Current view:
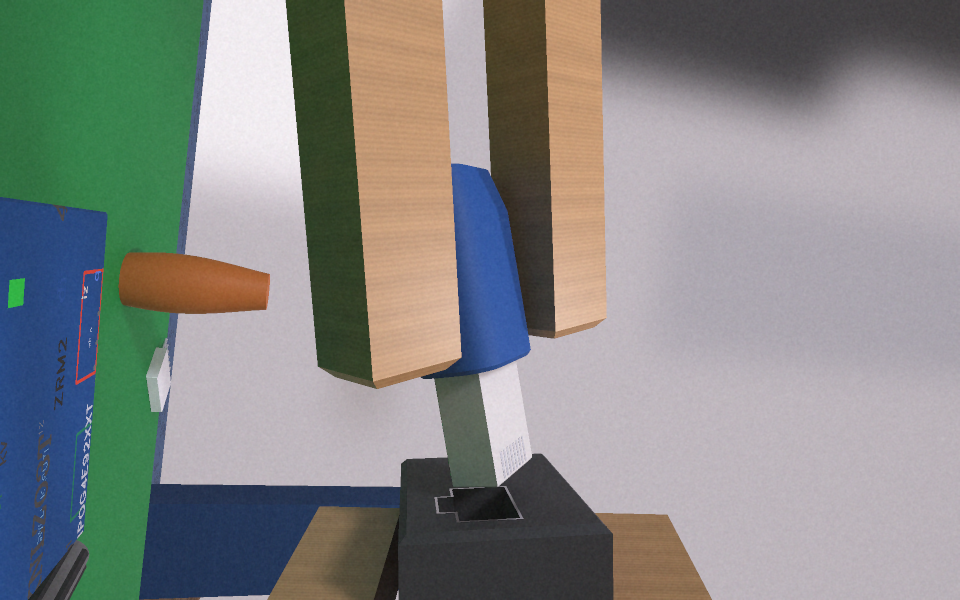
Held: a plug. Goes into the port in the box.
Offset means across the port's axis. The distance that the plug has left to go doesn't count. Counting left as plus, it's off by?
-1.5 mm
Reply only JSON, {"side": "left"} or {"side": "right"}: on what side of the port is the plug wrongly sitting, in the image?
{"side": "right"}
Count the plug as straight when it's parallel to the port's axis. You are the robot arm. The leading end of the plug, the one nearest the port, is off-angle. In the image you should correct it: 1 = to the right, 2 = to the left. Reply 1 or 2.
2
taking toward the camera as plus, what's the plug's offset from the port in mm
-4.9 mm
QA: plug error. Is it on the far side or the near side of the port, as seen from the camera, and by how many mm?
Far side, 4.9 mm
